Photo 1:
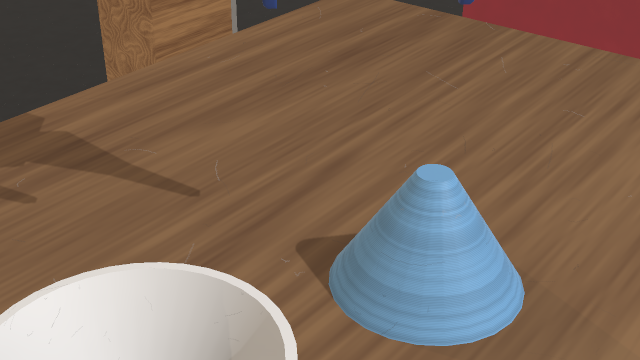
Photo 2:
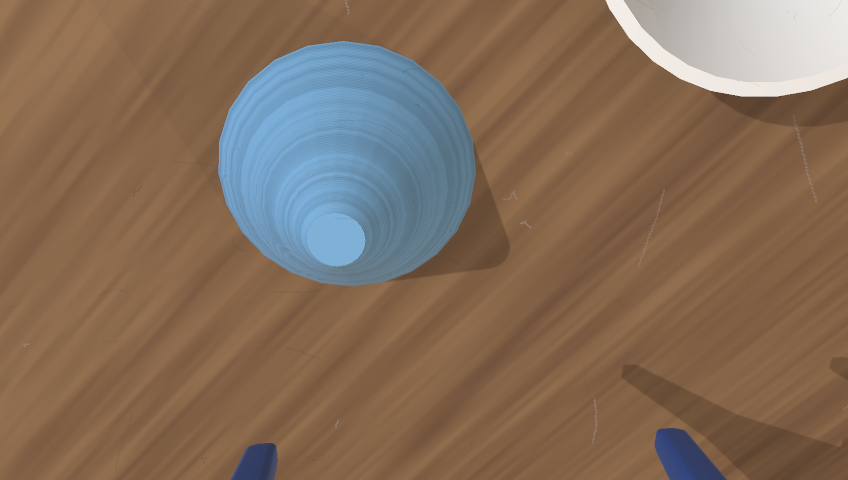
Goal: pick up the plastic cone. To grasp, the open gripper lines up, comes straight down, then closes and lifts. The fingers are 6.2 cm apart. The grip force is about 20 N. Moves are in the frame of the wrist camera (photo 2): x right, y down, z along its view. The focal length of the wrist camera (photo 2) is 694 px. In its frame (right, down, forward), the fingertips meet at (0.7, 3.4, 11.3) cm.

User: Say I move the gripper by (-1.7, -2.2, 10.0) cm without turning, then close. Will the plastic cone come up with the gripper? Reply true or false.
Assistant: false
